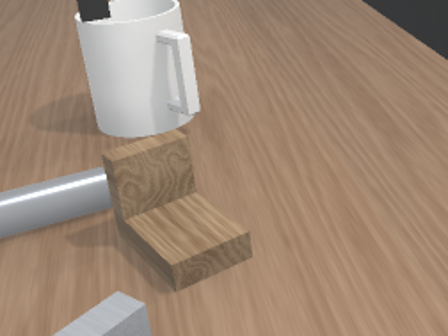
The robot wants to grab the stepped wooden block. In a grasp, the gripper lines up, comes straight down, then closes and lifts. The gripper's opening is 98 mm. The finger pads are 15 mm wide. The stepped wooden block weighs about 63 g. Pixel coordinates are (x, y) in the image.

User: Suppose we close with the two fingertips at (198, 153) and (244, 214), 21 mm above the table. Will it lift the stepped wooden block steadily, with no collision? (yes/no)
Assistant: no
